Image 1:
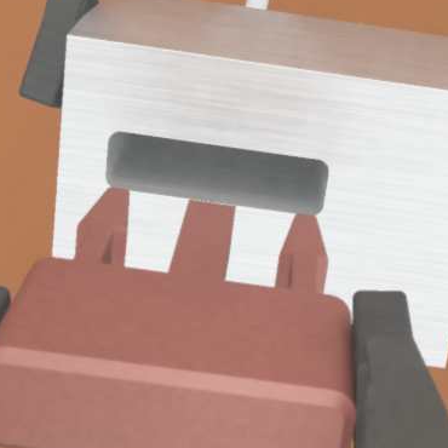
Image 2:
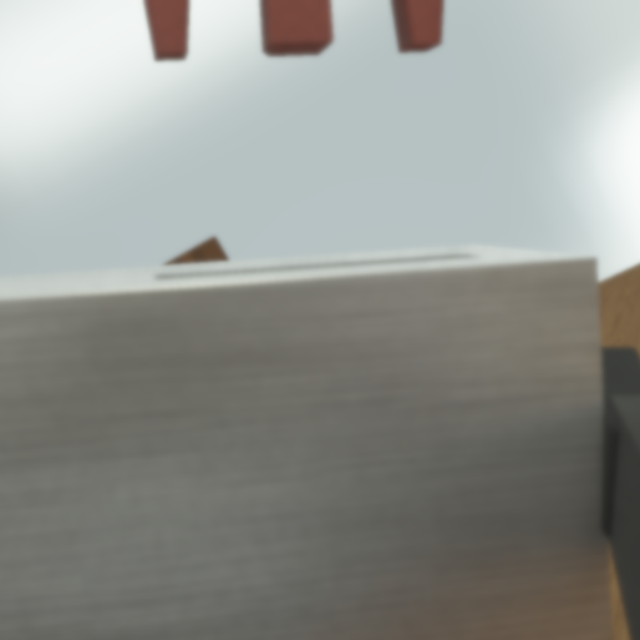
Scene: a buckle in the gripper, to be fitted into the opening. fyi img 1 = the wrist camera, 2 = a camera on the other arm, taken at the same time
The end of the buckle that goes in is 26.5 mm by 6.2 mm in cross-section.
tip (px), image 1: (209, 227)
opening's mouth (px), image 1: (217, 174)
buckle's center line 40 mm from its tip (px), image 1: (171, 390)
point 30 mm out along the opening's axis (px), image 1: (196, 262)
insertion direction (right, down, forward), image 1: [0.00, -0.41, 0.91]
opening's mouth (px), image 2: (318, 266)
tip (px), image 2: (297, 52)
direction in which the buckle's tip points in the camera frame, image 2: [0.06, 0.99, 0.12]
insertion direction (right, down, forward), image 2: [0.06, 0.99, 0.12]
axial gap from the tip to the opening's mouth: 18 mm
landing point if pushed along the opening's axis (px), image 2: (311, 266)
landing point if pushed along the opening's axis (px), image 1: (220, 177)
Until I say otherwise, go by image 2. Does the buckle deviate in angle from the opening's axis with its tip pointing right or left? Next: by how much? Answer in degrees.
0°
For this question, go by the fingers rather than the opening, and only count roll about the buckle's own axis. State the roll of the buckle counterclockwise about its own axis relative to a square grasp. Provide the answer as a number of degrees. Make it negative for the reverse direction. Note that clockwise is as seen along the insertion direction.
-8
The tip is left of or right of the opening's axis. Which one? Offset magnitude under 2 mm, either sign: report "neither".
neither
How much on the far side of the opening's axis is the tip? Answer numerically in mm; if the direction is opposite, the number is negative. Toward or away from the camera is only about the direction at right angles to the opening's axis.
0
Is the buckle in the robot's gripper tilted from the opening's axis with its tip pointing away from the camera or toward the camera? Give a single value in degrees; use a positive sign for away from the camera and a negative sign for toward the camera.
0
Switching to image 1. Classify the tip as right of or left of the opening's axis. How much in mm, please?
right, 1 mm
